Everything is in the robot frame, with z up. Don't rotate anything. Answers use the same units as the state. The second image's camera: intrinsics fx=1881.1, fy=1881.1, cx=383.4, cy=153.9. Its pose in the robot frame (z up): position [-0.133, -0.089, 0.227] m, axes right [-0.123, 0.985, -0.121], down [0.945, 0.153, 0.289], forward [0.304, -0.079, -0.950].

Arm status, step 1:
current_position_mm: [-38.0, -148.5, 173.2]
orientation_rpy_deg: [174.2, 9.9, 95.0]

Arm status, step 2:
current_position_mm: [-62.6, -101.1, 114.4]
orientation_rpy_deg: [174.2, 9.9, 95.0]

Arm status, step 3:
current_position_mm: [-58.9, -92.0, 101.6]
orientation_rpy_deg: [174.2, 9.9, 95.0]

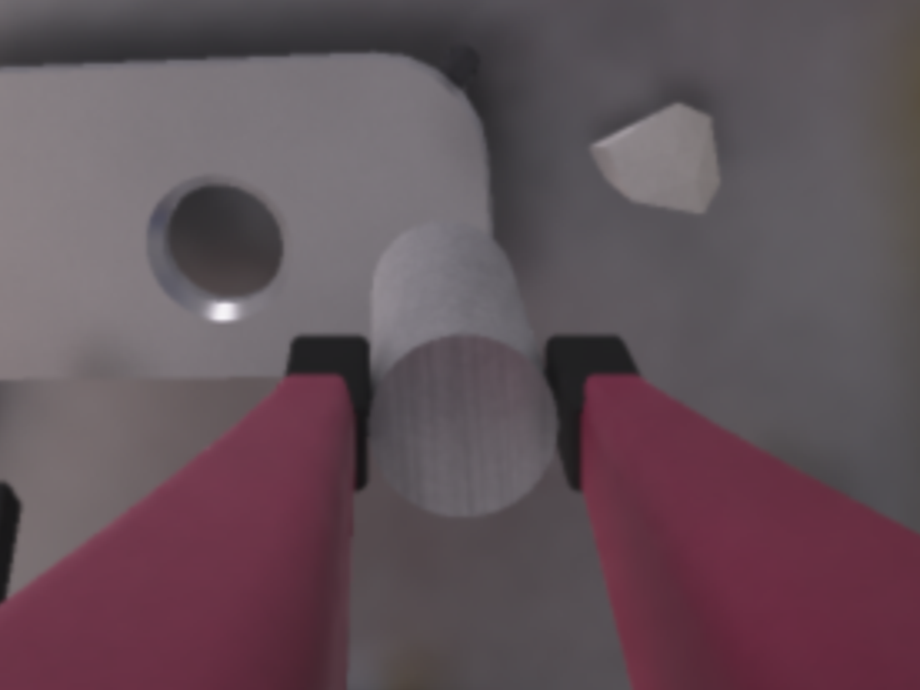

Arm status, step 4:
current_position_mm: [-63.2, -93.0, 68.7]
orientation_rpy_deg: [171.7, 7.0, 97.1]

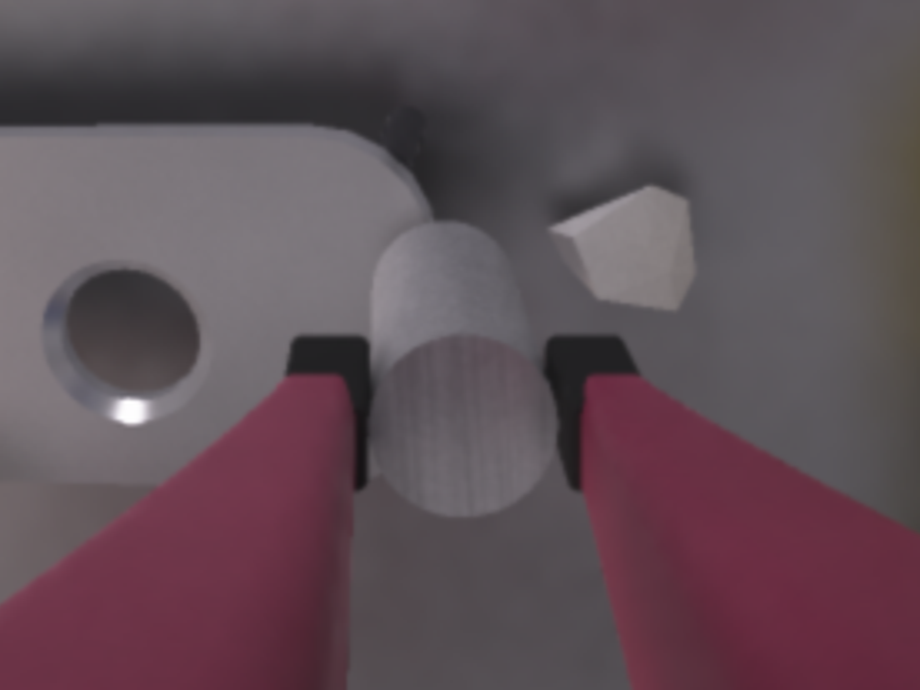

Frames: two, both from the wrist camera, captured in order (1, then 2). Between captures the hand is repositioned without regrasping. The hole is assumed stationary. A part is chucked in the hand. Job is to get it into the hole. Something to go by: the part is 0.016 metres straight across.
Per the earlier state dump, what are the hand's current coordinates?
[-63.2, -93.0, 68.7]
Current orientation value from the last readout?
[171.7, 7.0, 97.1]
